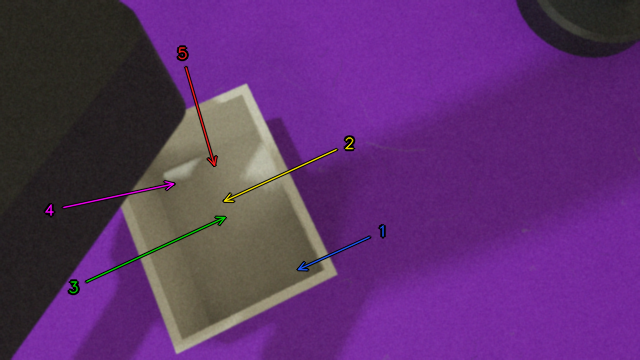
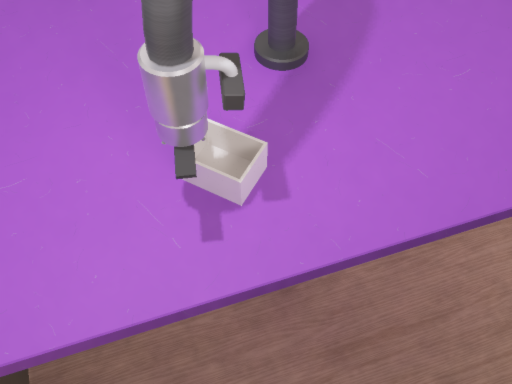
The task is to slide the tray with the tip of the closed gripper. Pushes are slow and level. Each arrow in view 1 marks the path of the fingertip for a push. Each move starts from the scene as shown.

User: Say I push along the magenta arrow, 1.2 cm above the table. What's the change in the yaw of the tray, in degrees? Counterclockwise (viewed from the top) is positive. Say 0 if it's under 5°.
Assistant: -27

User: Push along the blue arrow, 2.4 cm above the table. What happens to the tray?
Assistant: It slides, and turns clockwise by about 25° (seen from above).
